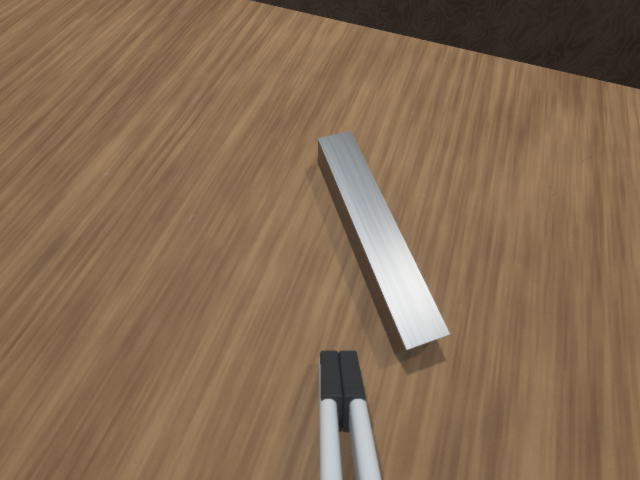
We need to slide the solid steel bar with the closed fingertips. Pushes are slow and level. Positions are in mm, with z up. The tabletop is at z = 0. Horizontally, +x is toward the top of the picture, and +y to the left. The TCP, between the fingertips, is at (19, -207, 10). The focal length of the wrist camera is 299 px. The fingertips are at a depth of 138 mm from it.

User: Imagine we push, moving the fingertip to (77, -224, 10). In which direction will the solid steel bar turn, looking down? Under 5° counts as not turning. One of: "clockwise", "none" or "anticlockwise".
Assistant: anticlockwise
